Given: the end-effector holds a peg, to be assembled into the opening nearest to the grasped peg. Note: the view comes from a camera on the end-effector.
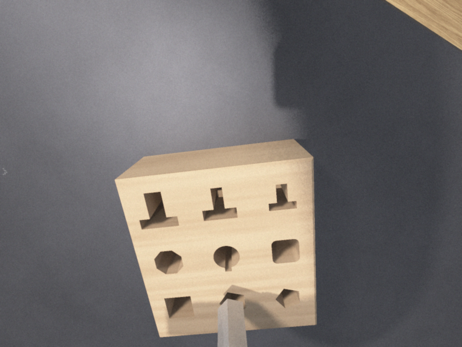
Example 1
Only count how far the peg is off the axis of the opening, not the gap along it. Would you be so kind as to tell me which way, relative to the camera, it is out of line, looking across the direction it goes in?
Toward the camera
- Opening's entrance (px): (233, 302)
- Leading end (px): (231, 308)
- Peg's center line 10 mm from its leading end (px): (232, 327)
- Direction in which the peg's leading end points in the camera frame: [-0.04, -0.38, 0.92]
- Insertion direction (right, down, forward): [0.01, -0.33, 0.95]
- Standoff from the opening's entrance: 9.1 mm
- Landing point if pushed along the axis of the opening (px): (231, 293)
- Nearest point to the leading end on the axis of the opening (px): (233, 317)
